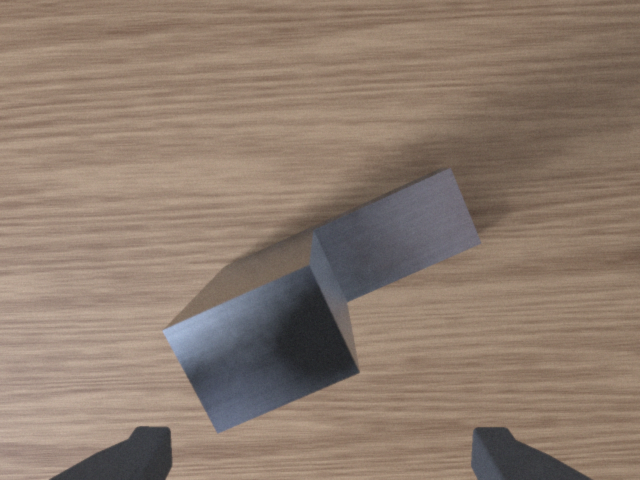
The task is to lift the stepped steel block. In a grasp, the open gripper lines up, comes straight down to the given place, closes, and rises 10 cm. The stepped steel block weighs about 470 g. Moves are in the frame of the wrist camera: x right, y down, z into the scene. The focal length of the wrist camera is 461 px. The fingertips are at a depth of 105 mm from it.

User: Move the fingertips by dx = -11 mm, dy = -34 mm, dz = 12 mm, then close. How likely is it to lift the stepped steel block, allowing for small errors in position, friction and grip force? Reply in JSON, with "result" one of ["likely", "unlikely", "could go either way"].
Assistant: {"result": "could go either way"}
